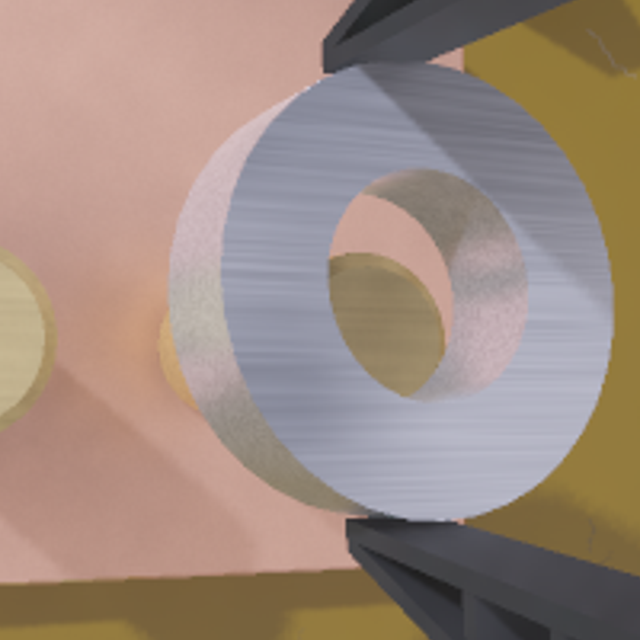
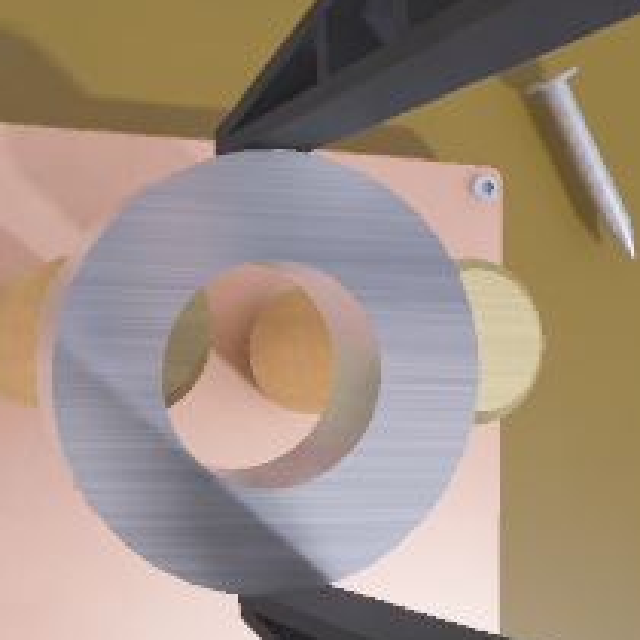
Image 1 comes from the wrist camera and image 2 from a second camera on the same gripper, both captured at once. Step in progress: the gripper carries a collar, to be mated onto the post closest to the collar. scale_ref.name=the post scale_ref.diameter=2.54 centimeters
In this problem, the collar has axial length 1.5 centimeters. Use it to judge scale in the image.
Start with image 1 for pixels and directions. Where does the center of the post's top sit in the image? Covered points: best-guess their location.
(369, 345)
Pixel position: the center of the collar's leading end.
(363, 299)
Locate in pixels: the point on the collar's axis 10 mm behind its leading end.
(408, 289)
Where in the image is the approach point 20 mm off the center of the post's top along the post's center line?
(442, 345)
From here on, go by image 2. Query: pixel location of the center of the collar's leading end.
(236, 365)
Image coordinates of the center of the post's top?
(132, 327)
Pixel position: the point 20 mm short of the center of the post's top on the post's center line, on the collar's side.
(181, 319)
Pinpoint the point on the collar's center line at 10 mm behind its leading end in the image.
(260, 371)
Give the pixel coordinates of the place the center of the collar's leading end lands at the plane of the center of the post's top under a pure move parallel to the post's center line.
(191, 367)
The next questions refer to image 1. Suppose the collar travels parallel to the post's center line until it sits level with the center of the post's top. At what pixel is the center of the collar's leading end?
(309, 304)
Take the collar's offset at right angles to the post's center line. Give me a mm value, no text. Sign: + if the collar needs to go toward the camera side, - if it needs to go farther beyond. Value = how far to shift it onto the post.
-8.4
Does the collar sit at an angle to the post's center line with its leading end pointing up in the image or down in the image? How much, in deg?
down, 4 degrees
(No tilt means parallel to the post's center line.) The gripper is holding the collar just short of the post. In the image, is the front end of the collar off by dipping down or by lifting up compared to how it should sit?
down
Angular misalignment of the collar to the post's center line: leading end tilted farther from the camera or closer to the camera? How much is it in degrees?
closer, 6 degrees
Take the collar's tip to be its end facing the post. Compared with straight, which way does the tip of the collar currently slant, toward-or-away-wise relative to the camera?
Toward the camera
